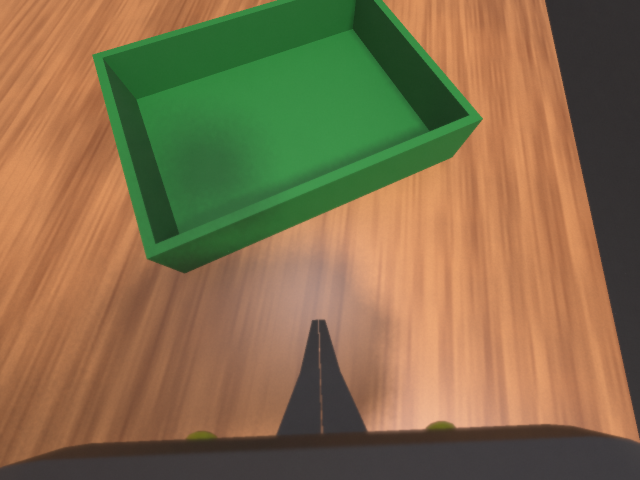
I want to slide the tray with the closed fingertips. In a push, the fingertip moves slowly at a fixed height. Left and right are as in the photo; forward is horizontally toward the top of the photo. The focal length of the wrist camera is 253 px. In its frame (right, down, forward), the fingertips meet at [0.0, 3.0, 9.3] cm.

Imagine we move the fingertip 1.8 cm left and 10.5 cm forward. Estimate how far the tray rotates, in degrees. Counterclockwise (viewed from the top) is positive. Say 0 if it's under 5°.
0

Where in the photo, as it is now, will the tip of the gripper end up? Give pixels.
[283, 101]

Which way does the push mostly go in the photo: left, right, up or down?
up
